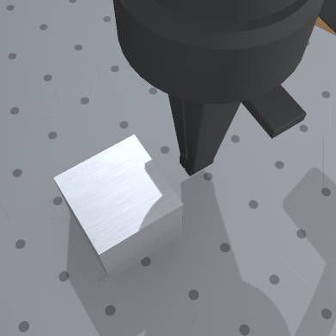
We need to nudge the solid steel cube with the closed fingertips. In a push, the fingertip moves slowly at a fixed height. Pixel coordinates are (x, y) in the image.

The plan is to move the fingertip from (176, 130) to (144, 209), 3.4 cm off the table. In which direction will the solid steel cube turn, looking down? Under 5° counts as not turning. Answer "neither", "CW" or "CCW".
CW
